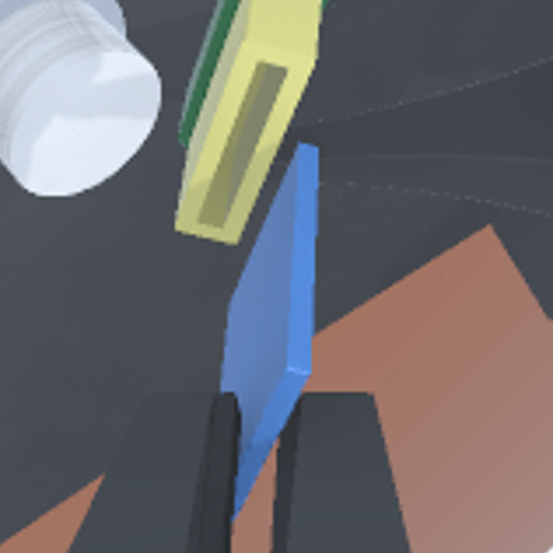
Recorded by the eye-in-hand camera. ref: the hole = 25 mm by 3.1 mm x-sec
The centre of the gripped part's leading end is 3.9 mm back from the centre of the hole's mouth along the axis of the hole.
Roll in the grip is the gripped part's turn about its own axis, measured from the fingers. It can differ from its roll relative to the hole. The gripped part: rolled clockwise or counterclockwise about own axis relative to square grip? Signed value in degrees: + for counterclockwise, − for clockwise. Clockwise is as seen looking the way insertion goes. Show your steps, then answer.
Across its leading end, its midline runs from [262, 226] to [280, 232]
Square in the fingers, that would run from [261, 229] to [281, 229]
So it's rolled about 24° clockwise
=> -24
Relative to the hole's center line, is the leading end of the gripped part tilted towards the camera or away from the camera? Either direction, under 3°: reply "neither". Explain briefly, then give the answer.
If it were straight, the gripped part would be seen about 48° from end-on
It's seen about 39° from end-on
Its rear end leans 48 - 39 = 9° towards the camera, so its leading end points away from the camera
=> Away
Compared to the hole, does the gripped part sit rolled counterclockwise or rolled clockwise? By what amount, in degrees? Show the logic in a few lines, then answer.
Across its leading end, its midline runs from [262, 226] to [280, 232]
Matched to the hole, that would run from [262, 227] to [280, 231]
So it's rolled about 1° clockwise
=> Clockwise, 1°
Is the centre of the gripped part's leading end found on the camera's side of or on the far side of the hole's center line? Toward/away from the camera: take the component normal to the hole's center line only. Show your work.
Leading end at [271, 229], hole at [239, 150]
Gap along the axis ≈ 3.9 mm
Pushed straight in, it lands at [274, 202]
Its miss has a component of 48.3 px away from the camera
Scale that way ≈ 6.5 px/mm
Offset = 48.3 / 6.5 = 7.4 mm
=> Far side
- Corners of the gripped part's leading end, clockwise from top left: [299, 140], [319, 146], [246, 308], [229, 303]
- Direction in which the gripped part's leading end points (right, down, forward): [-0.03, -0.77, 0.64]
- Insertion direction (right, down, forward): [0.01, -0.86, 0.51]
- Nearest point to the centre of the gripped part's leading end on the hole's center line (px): [235, 177]
